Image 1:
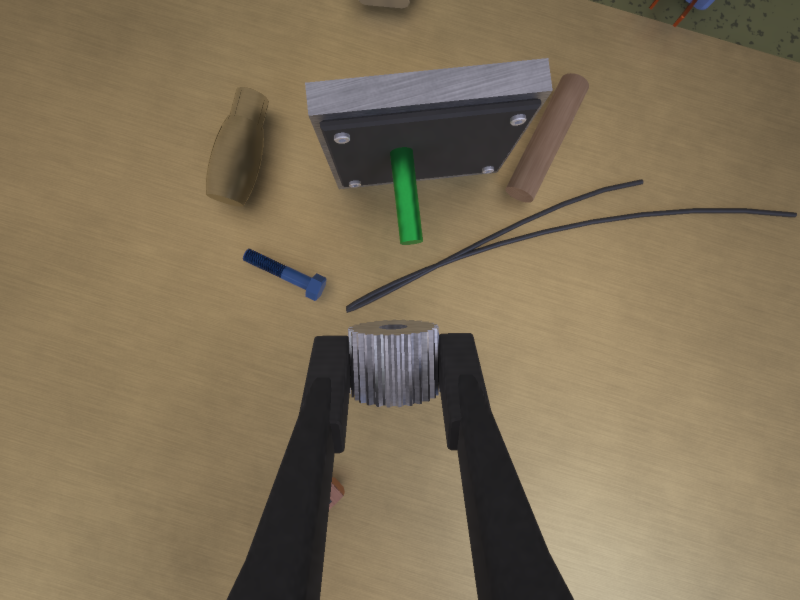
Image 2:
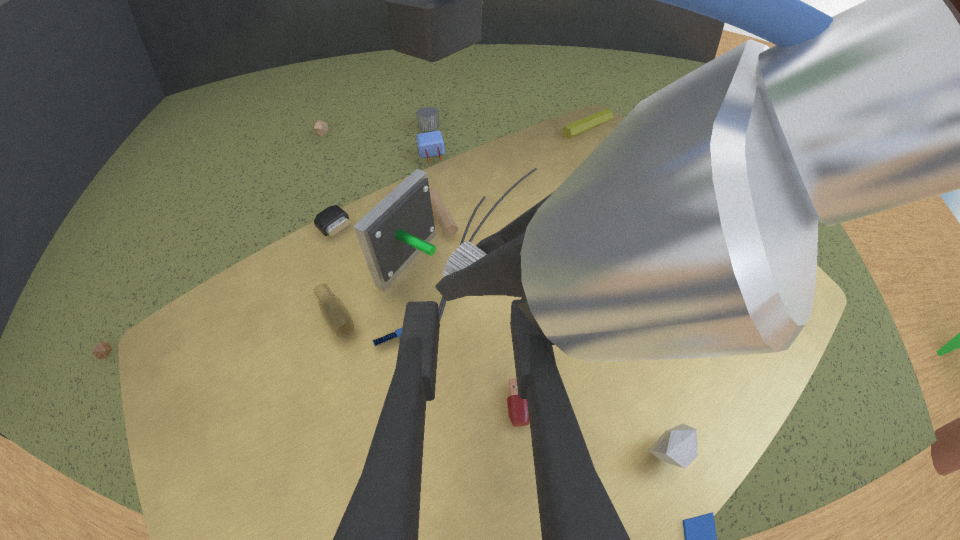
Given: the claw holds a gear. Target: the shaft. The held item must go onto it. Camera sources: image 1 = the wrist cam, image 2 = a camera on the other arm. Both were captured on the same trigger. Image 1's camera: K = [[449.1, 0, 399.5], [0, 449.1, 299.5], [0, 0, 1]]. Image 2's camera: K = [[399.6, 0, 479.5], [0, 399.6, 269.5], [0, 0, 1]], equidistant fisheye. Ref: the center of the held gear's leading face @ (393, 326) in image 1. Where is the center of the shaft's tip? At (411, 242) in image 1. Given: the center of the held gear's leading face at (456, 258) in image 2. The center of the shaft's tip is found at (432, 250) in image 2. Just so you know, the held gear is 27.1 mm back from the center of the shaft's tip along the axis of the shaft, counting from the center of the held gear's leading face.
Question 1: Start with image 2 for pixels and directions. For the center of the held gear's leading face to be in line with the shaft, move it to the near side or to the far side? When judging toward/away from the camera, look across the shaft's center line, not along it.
far side
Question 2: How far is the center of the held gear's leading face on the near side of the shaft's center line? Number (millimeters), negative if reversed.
20.1
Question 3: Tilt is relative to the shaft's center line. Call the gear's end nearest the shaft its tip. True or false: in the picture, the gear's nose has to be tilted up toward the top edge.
False
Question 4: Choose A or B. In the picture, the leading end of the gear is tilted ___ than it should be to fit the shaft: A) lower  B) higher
B
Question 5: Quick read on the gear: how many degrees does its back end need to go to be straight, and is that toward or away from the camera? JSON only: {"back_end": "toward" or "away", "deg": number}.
{"back_end": "toward", "deg": 6}
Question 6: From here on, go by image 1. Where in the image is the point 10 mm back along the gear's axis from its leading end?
(394, 360)
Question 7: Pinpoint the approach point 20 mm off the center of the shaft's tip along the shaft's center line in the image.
(418, 302)
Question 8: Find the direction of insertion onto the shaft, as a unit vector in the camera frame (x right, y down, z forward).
[-0.11, -0.99, 0.05]
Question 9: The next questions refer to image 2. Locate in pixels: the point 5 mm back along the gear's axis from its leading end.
(462, 263)
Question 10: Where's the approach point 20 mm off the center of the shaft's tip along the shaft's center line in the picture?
(457, 262)
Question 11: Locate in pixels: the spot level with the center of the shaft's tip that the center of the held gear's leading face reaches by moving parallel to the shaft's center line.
(421, 241)
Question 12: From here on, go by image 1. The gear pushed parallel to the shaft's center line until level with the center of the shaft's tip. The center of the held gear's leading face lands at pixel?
(383, 234)
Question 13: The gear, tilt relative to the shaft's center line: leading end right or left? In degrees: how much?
right, 5°
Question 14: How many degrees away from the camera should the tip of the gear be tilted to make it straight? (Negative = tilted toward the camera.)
10°
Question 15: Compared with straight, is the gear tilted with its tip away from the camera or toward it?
It's tilted with its tip toward the camera.
